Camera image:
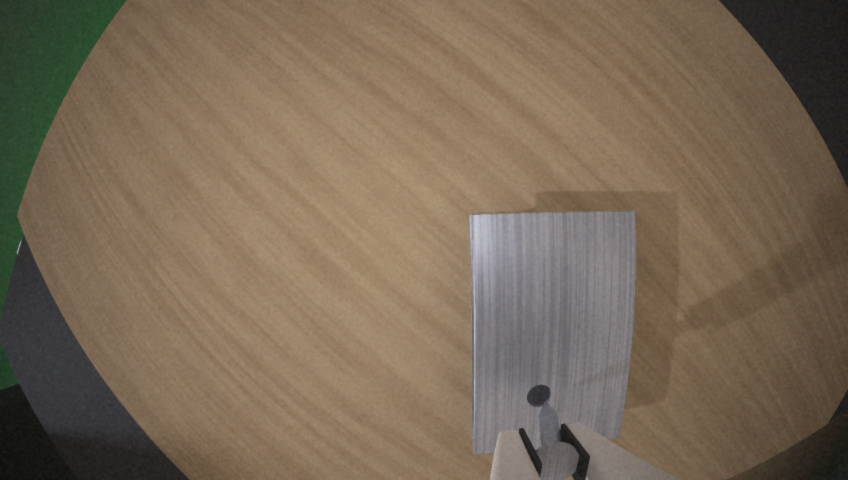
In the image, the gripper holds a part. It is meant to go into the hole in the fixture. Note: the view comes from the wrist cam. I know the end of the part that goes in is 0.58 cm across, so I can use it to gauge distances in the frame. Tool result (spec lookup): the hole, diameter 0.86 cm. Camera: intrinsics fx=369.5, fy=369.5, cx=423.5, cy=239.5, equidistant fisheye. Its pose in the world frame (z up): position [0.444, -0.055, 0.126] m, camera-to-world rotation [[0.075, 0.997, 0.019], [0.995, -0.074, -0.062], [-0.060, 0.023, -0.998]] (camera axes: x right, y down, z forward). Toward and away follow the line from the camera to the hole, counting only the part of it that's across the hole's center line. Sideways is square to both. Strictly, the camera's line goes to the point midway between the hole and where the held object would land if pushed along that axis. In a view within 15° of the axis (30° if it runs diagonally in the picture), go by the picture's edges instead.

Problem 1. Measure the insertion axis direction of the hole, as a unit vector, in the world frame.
[0.00, 0.00, -1.00]
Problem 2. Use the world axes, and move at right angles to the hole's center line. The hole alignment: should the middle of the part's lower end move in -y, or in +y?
-y
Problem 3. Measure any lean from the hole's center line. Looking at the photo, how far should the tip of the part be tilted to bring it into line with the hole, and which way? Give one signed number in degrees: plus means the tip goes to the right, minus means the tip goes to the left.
-10°
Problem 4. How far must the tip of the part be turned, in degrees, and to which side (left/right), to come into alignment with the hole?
10 degrees, left
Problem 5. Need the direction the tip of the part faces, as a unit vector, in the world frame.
[-0.05, 0.16, -0.99]
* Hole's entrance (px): (539, 396)
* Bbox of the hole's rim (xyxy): [526, 384, 551, 407]
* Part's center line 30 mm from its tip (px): (553, 458)
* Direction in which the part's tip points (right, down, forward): [0.22, -0.08, 0.97]
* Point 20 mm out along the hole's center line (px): (554, 424)
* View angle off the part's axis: 30°
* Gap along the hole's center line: 5.3 mm
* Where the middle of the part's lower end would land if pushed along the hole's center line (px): (541, 395)
